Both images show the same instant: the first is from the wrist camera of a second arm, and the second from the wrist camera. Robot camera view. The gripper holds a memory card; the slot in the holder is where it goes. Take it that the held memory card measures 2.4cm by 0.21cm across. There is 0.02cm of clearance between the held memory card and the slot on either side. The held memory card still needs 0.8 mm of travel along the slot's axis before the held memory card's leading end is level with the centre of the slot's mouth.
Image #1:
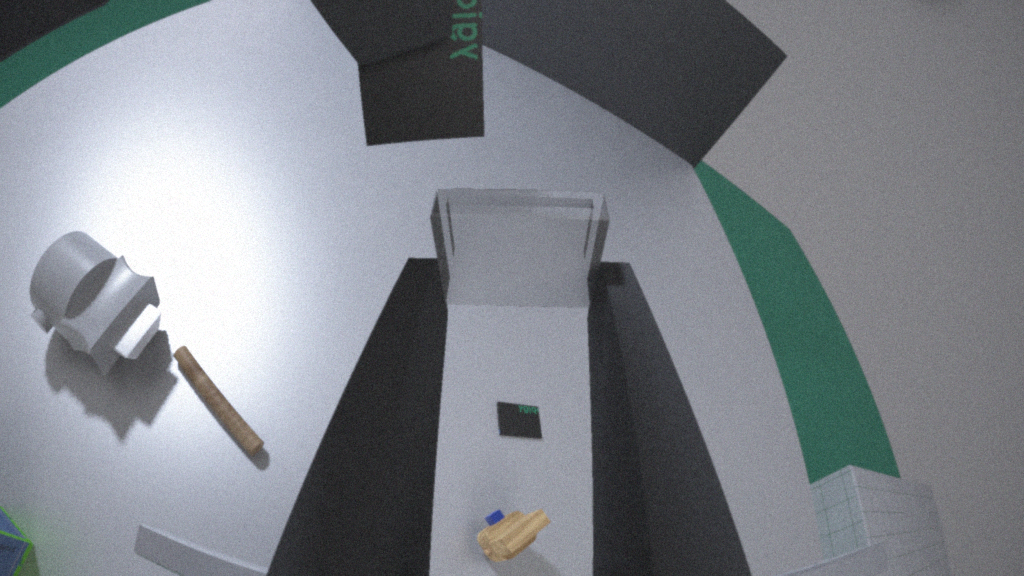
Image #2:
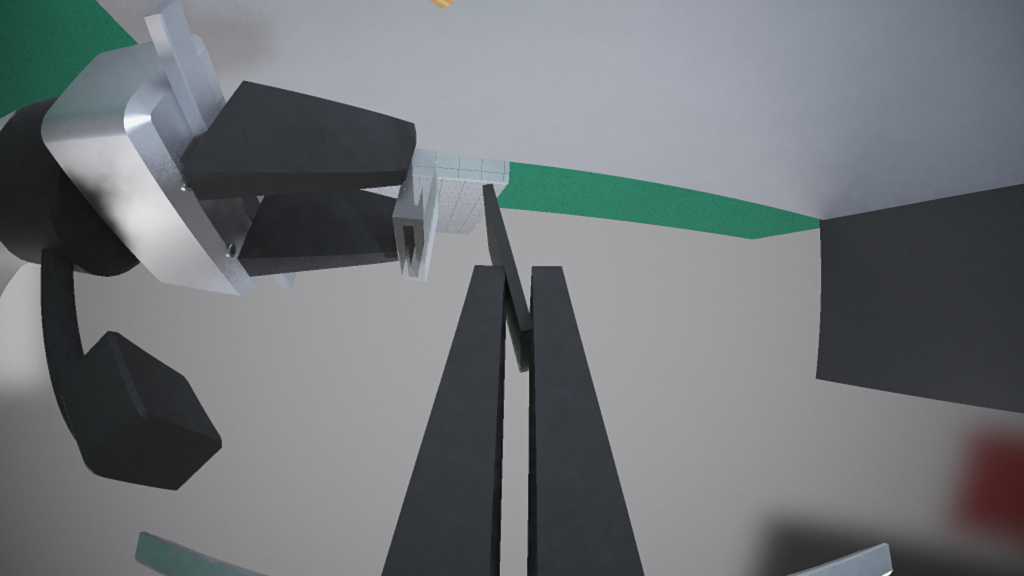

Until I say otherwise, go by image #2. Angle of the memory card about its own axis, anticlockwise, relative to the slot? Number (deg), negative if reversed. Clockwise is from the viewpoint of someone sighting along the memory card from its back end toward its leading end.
+8.8
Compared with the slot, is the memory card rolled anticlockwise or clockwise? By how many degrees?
anticlockwise, 8.8 deg
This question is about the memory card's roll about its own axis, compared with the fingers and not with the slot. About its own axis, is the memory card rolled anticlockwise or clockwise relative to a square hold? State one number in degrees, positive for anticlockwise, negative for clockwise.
0.0
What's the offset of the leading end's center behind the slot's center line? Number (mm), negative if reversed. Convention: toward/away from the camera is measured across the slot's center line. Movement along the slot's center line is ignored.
-20.7
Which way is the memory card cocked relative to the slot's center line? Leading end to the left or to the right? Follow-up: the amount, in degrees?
left, 16.2 deg
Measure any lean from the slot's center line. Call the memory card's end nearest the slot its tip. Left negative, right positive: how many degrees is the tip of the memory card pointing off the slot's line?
-16.2°
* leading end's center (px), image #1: [425, 139]
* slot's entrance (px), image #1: [520, 201]
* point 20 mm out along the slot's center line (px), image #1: [522, 90]
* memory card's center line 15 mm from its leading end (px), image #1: [420, 67]
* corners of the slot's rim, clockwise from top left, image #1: [448, 195], [592, 198], [594, 208], [445, 205]
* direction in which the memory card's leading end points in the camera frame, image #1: [0.00, 0.83, 0.56]
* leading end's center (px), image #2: [490, 219]
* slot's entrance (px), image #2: [410, 253]
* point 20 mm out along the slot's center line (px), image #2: [397, 323]
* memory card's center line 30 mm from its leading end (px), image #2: [523, 344]
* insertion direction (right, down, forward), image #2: [0.05, -0.87, 0.48]
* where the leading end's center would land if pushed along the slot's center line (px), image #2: [490, 216]
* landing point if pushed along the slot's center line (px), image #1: [425, 143]
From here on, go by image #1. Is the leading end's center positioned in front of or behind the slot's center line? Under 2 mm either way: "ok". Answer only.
behind
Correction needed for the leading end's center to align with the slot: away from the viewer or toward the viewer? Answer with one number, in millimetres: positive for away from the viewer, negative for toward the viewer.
-21.6
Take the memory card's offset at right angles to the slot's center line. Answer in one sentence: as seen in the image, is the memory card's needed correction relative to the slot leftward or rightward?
Its needed correction is rightward.
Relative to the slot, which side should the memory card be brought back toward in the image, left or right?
Right
